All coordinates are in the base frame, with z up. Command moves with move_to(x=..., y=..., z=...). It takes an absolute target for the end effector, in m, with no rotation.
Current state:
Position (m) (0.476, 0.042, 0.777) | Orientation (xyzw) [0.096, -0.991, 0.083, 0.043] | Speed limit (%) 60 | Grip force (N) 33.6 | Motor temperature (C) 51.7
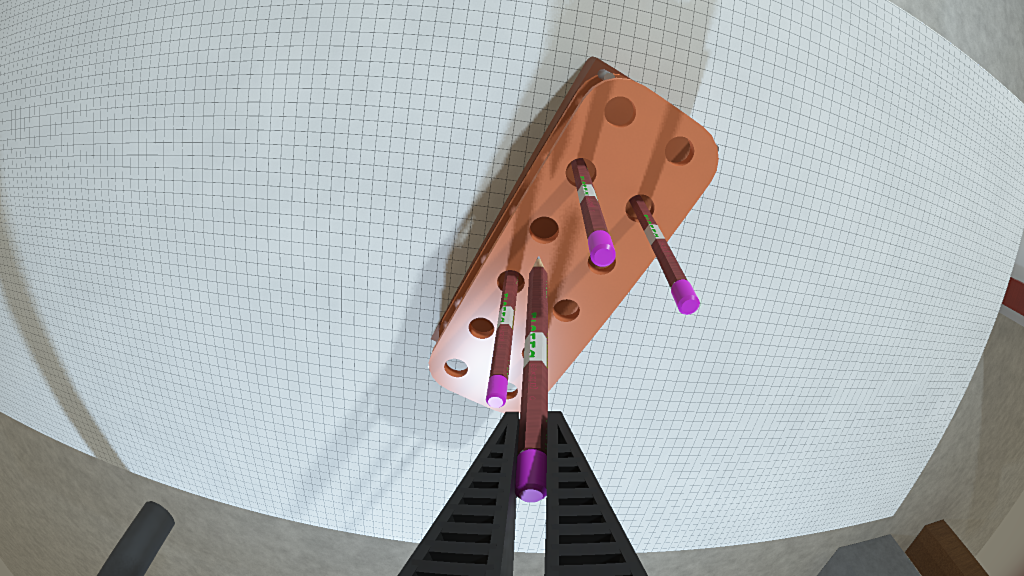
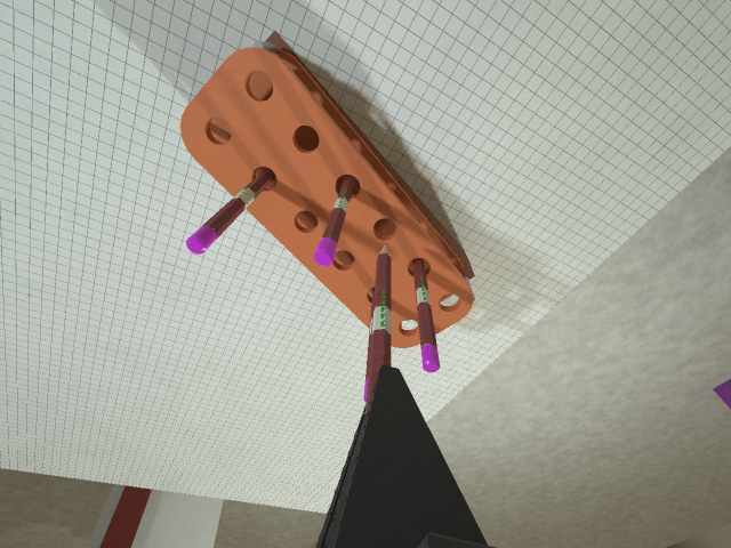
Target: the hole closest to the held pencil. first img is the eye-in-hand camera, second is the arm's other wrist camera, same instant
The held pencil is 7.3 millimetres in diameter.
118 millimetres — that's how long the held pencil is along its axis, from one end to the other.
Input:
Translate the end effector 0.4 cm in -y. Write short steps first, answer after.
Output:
Now at (0.476, 0.042, 0.777)
Move by (0.000, -0.004, 0.000)
x: 0.476 + 0.000 = 0.476
y: 0.042 - 0.004 = 0.038
z: 0.777 + 0.000 = 0.777
Answer: move_to(x=0.476, y=0.038, z=0.777)
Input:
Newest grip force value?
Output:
33.6 N
